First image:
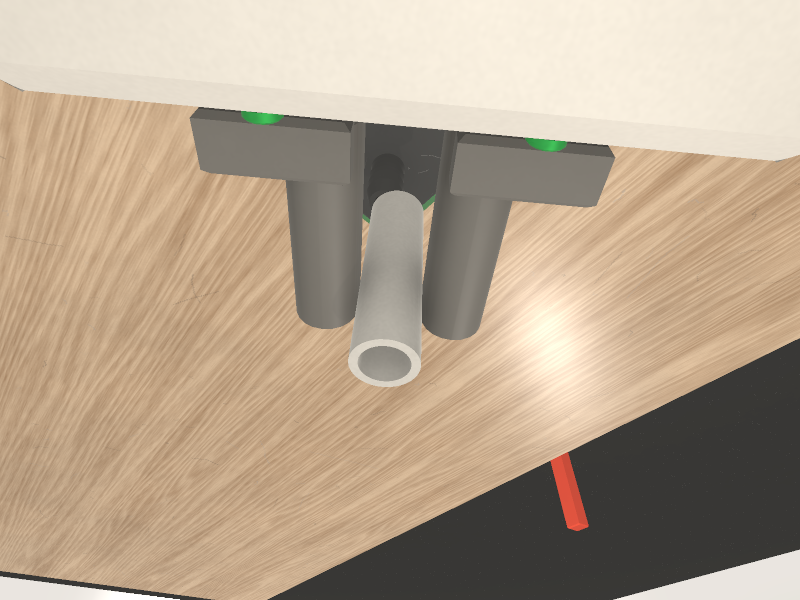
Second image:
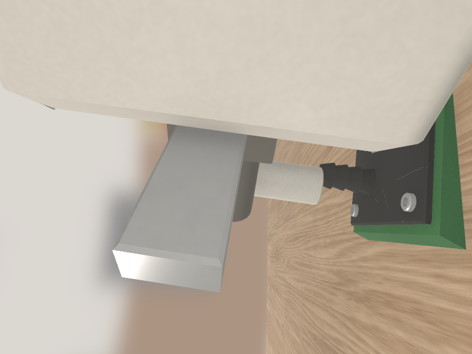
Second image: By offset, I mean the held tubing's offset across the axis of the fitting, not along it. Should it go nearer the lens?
No
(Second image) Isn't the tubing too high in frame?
No
